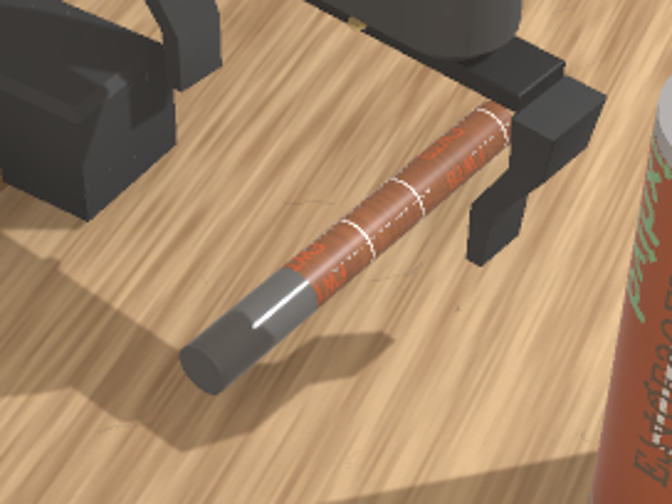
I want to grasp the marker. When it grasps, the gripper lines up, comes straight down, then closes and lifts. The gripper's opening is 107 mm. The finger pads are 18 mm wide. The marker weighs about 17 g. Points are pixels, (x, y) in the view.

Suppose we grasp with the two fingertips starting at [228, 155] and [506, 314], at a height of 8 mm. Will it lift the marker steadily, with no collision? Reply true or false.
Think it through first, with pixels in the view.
Way in: clear.
The fingers overlap it by 8 mm from their tips.
Width at the pads: 15 mm
Once gripped, the pads press on it about 5° from head-on.
Weight: about 17 g
Center of mass: [360, 237], 2 mm horizontally from the middle of where it's gripped
The pads can hold that.
Answer: true
